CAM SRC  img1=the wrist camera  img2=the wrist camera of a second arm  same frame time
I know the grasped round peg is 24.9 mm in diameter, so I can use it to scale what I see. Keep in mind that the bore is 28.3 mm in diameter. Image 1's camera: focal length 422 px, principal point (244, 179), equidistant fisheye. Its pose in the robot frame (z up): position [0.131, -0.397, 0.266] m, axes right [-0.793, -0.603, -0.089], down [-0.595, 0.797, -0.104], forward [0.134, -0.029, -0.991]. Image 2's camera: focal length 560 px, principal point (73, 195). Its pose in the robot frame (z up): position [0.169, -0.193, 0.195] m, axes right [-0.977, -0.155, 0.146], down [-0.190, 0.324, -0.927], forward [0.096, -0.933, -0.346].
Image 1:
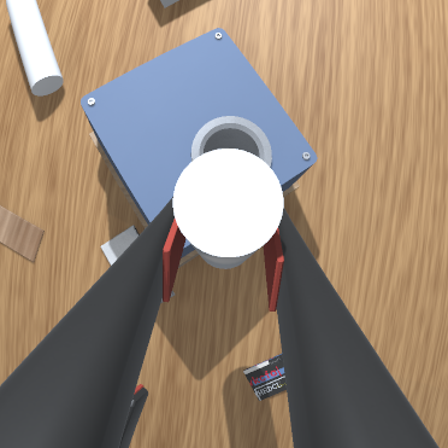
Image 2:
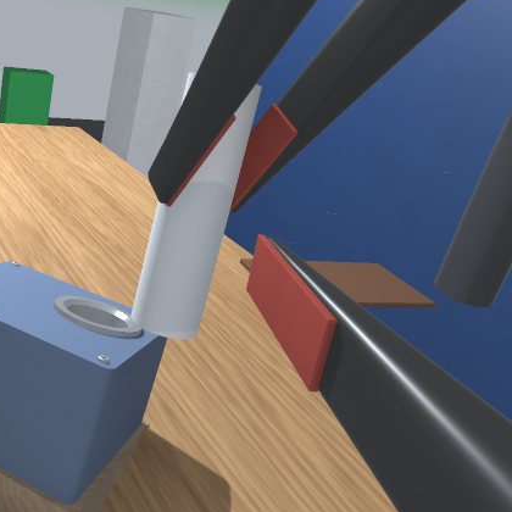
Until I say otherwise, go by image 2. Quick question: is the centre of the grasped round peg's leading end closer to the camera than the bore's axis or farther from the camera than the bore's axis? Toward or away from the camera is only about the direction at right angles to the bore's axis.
Closer
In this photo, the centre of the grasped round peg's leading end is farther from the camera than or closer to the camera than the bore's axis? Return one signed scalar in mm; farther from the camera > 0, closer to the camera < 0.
-36.5
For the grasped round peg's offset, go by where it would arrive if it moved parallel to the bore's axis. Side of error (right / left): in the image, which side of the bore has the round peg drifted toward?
Right
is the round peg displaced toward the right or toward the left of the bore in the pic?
toward the right
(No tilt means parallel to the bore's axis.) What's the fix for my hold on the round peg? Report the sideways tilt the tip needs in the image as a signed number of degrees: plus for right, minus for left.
-3°
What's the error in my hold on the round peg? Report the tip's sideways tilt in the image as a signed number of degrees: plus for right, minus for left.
3°
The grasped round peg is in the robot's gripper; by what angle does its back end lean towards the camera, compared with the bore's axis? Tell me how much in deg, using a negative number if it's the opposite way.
5
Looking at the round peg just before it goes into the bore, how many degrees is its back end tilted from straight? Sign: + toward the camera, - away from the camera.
+5°
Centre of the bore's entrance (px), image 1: (232, 153)
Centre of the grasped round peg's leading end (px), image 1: (224, 240)
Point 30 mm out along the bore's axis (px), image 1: (241, 130)
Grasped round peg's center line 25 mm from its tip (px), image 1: (225, 233)
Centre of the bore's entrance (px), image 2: (98, 312)
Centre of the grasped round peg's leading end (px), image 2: (164, 324)
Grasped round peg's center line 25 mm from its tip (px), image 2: (180, 259)
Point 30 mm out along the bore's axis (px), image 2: (117, 248)
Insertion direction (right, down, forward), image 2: [-0.27, 0.96, 0.08]
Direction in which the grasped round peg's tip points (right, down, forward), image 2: [-0.20, 0.97, 0.16]
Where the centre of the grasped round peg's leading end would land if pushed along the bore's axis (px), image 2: (153, 358)
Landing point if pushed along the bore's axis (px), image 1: (221, 244)
